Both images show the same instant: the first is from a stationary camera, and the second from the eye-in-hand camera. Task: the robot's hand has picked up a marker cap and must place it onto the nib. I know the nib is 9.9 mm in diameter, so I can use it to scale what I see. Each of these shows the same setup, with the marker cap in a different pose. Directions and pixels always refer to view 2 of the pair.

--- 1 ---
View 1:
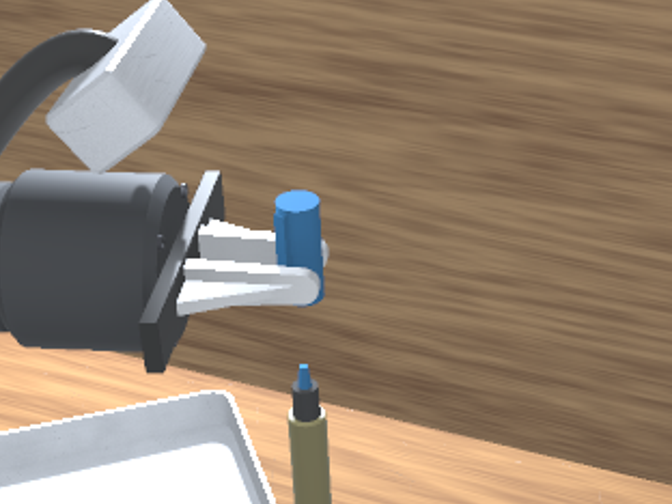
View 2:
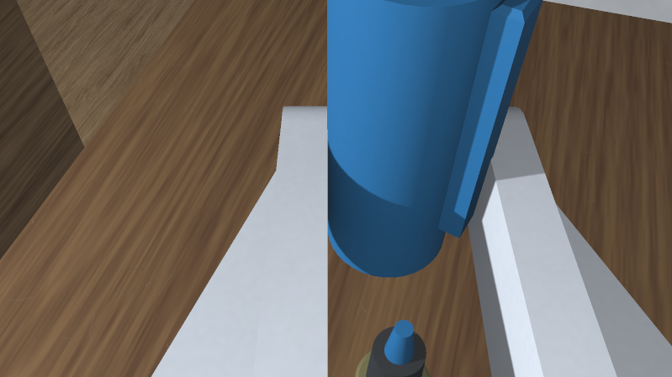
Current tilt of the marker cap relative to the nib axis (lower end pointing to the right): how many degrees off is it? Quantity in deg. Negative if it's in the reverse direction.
0

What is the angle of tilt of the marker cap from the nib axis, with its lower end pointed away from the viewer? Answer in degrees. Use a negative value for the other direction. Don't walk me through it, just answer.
0

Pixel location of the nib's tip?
(404, 328)

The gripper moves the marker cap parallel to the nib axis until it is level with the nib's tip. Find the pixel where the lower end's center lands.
(373, 324)

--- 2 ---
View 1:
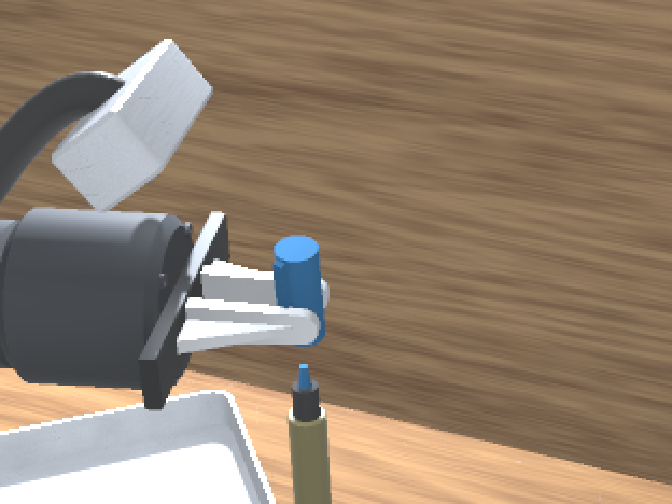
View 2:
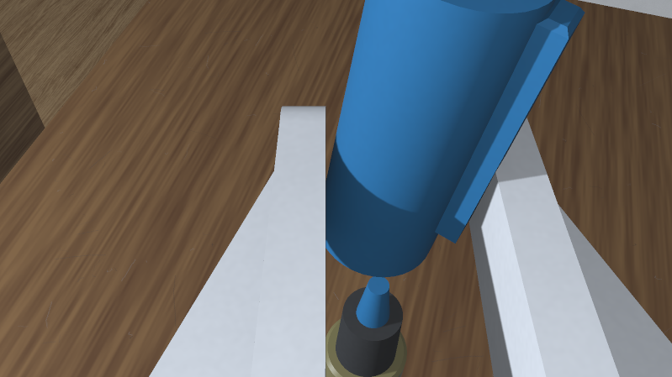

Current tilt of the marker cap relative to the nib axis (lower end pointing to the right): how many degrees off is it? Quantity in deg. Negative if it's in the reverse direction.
-6

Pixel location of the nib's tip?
(378, 285)

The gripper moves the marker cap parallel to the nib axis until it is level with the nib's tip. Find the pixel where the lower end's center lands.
(366, 279)

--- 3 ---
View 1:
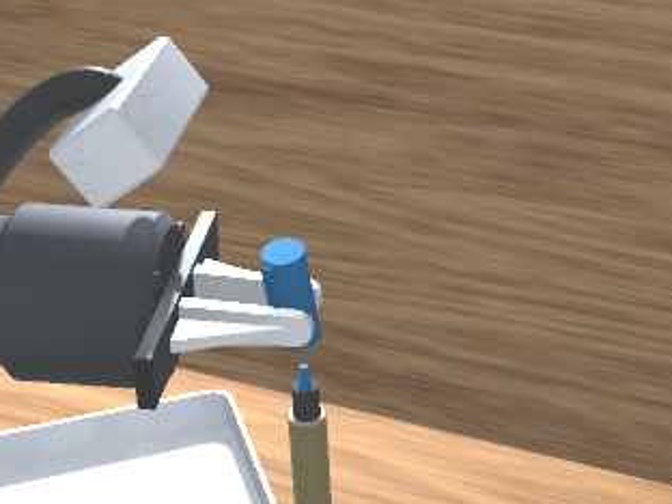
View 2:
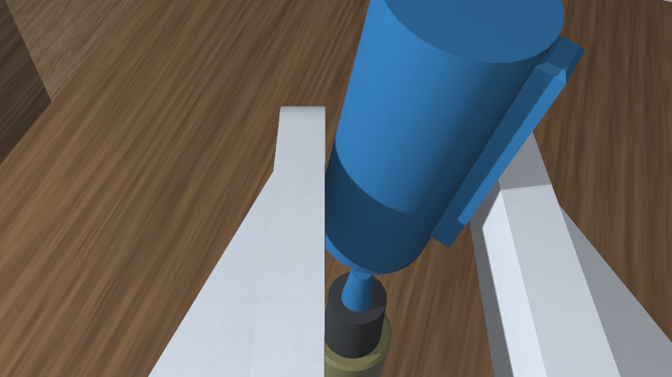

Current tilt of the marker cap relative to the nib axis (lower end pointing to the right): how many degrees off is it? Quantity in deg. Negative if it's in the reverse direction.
-7

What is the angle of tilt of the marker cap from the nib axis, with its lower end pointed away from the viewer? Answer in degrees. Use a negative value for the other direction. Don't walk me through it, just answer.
4

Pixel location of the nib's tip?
(362, 270)

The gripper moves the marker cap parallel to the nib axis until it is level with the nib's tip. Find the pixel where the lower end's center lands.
(363, 271)
